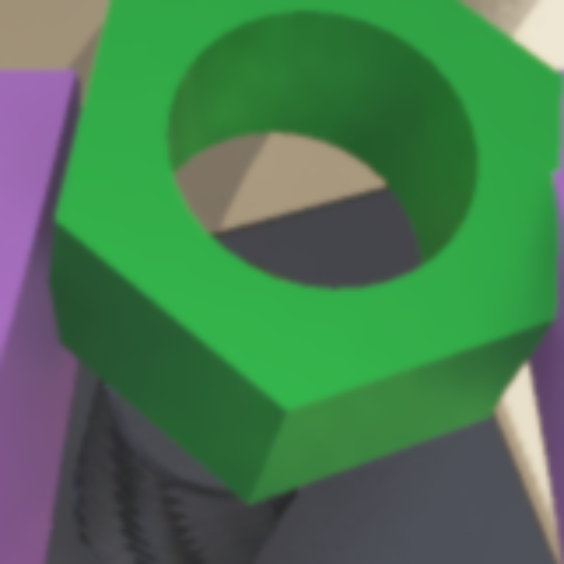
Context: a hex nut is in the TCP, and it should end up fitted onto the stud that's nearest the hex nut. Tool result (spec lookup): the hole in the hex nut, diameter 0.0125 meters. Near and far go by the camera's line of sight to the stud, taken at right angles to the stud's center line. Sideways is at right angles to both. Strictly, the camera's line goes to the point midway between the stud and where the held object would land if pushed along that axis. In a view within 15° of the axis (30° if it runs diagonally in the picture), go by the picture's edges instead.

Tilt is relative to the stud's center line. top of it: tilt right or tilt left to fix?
right
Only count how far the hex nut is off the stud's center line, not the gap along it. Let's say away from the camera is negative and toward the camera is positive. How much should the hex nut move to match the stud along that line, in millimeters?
+2.5 mm
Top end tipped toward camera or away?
away
